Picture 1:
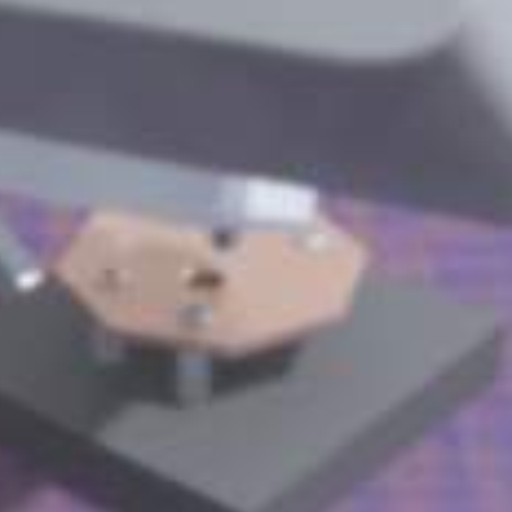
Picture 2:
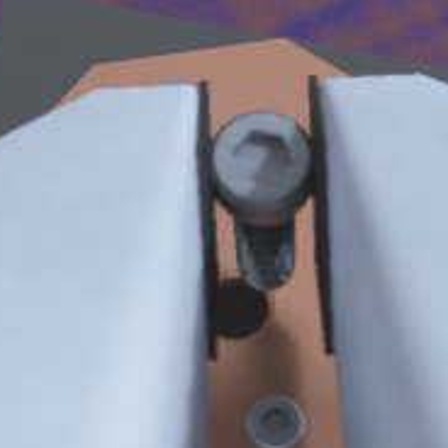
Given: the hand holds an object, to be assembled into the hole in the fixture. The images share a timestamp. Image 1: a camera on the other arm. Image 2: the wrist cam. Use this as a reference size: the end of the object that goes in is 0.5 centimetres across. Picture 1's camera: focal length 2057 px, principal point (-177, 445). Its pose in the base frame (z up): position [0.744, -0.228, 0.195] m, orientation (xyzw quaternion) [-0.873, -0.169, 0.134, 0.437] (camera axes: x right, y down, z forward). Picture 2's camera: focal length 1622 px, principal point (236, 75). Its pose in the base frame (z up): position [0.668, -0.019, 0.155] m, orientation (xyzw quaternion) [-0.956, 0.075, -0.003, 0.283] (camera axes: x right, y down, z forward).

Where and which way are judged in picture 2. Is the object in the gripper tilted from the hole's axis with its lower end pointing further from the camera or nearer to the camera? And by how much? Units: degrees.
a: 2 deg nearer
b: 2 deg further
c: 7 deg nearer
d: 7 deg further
d

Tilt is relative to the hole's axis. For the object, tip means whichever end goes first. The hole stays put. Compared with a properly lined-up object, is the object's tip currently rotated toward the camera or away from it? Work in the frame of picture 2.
The tip is rotated 7° away from the camera.

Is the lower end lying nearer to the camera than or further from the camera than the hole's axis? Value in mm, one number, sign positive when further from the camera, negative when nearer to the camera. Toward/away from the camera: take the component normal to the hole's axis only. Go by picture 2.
0.4
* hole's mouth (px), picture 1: (205, 277)
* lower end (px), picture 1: (225, 242)
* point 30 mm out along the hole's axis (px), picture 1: (210, 102)
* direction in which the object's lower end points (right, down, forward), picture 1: [0.15, 0.74, 0.66]
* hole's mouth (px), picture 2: (235, 304)
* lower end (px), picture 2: (266, 264)
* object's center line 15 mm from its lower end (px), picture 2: (263, 199)
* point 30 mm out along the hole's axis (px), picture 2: (219, 129)
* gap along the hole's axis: 6.7 mm
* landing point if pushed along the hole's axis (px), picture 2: (268, 298)
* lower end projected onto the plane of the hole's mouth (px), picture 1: (224, 280)

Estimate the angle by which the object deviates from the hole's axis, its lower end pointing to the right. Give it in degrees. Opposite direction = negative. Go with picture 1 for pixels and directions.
2
